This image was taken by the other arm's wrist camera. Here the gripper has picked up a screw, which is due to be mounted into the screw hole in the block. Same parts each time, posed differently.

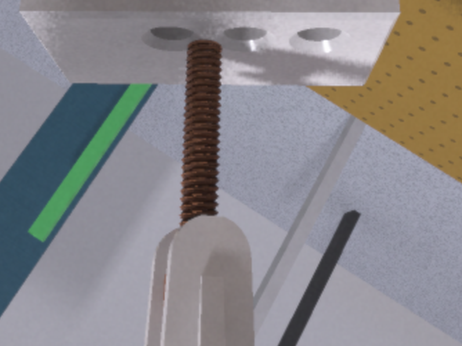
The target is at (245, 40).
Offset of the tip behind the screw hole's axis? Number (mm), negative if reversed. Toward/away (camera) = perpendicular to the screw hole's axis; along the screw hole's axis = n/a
2.5
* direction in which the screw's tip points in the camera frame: [0.03, -0.92, 0.40]

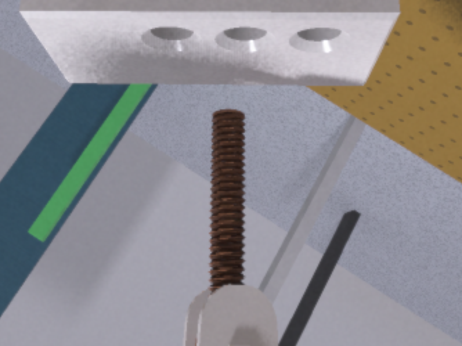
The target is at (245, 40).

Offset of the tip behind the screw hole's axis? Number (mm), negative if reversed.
13.1
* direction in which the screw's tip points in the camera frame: [0.02, -0.90, 0.43]

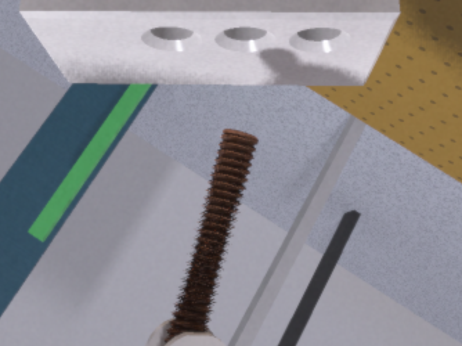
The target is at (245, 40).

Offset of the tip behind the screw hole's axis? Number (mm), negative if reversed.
1.8
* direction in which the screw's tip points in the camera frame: [0.27, -0.92, 0.30]

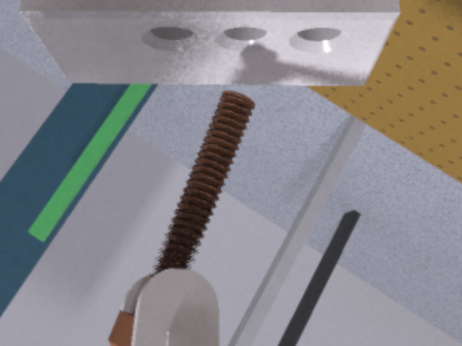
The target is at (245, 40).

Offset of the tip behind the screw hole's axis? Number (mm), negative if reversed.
3.5
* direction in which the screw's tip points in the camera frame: [0.37, -0.86, 0.35]
